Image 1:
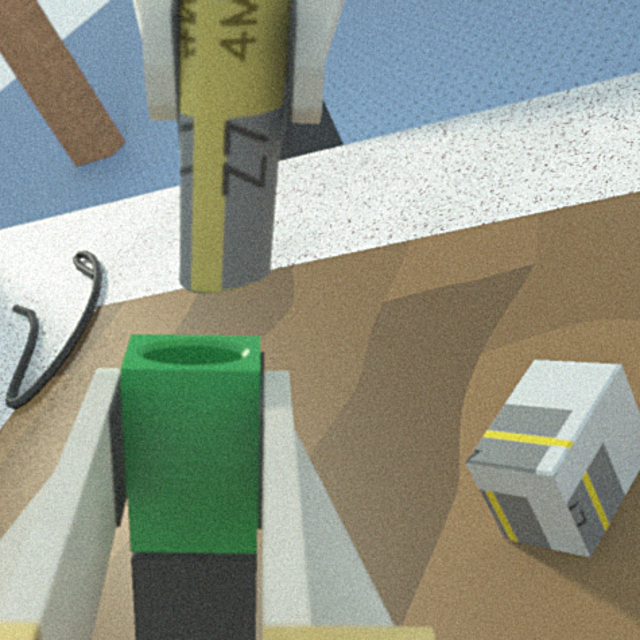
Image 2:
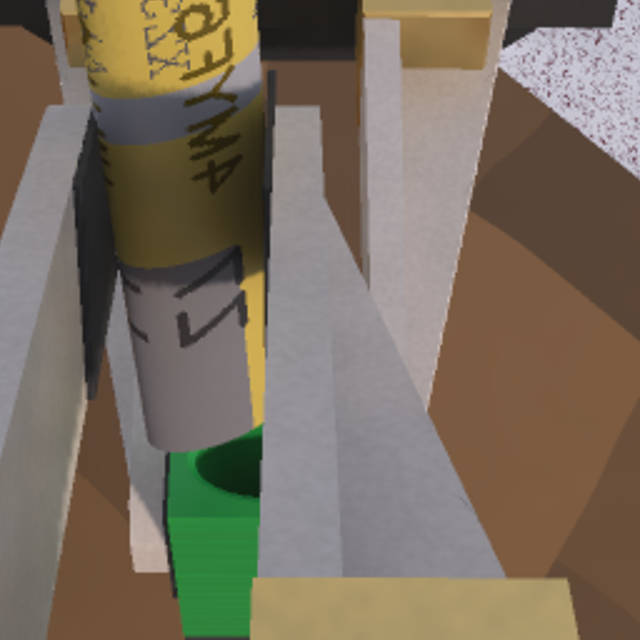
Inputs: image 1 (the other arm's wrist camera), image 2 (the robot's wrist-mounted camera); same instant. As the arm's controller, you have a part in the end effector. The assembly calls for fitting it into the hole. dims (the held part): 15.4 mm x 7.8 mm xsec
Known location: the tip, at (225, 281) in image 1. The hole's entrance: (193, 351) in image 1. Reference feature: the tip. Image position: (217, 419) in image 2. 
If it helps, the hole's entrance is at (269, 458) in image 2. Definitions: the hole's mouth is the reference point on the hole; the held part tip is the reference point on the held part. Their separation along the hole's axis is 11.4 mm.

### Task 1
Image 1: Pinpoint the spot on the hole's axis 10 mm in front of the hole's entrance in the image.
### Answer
(191, 292)

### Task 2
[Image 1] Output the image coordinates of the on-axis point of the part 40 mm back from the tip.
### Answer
(236, 15)

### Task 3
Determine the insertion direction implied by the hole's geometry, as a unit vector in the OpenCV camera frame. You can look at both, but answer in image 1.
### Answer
[-0.02, 0.89, 0.45]

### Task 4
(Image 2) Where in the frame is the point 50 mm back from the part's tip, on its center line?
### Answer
(172, 43)

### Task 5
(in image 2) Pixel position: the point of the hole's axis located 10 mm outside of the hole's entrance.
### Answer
(267, 414)

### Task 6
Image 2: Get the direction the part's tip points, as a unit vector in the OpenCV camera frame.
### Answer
[0.04, 0.73, 0.68]

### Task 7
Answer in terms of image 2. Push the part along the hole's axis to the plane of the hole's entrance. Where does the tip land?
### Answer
(221, 468)

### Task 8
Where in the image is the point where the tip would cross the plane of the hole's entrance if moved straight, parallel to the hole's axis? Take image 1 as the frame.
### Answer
(225, 348)

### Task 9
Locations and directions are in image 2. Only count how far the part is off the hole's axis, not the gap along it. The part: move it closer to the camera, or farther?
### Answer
Farther

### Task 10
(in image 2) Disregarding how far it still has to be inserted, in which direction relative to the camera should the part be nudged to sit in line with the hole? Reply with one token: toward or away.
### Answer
away

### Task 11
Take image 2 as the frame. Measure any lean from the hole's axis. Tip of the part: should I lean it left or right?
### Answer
Left.

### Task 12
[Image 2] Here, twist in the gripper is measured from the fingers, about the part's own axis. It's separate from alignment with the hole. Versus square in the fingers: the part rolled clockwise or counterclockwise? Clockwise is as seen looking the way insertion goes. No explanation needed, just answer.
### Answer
Counterclockwise

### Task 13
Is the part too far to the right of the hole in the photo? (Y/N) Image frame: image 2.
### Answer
N

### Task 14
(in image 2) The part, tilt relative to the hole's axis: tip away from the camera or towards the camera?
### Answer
Towards

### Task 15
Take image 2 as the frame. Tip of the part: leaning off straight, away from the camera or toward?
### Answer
Toward

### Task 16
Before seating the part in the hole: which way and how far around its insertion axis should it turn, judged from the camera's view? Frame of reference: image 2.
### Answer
clockwise 28°

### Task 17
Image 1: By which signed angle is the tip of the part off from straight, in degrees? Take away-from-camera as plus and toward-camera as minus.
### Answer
+11°

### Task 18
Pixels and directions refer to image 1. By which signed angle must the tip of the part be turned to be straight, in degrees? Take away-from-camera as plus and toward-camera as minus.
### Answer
-11°
